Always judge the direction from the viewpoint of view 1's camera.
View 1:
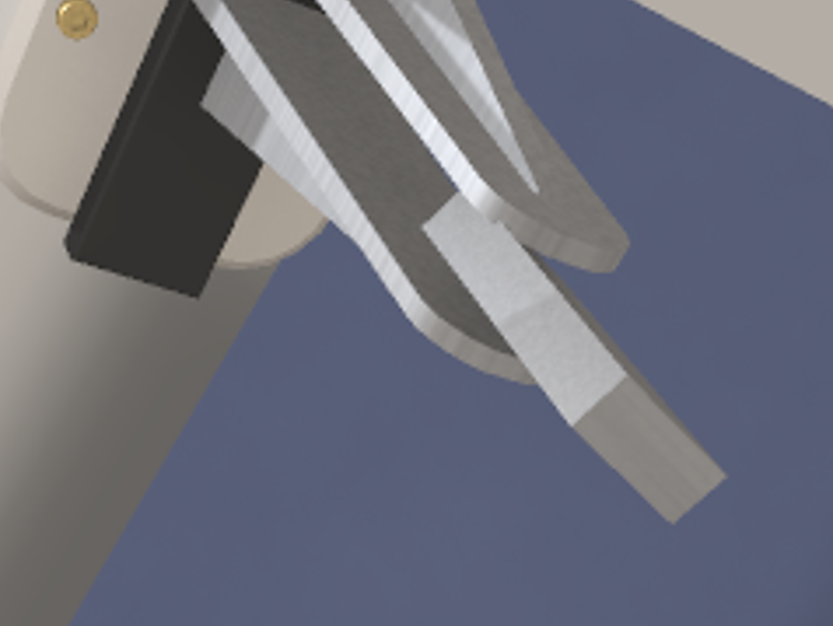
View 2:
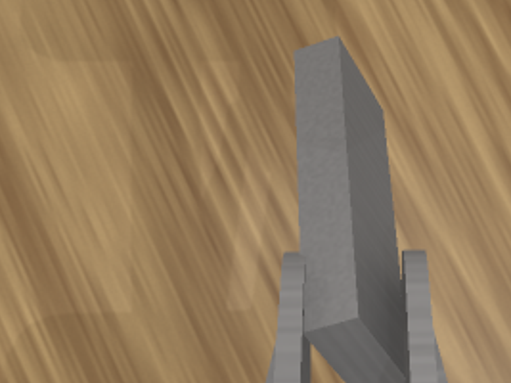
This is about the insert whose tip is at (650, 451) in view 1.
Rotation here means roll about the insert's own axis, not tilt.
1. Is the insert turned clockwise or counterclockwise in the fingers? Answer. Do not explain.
Clockwise
